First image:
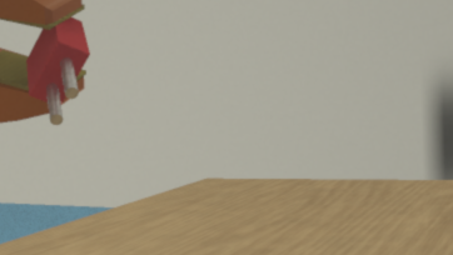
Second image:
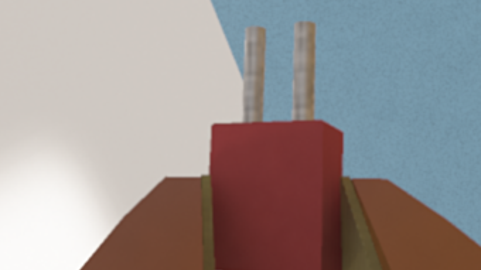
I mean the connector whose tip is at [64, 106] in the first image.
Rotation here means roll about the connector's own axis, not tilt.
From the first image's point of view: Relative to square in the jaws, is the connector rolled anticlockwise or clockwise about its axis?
Clockwise
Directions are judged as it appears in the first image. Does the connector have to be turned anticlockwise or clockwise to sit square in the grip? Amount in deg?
29.2 deg anticlockwise
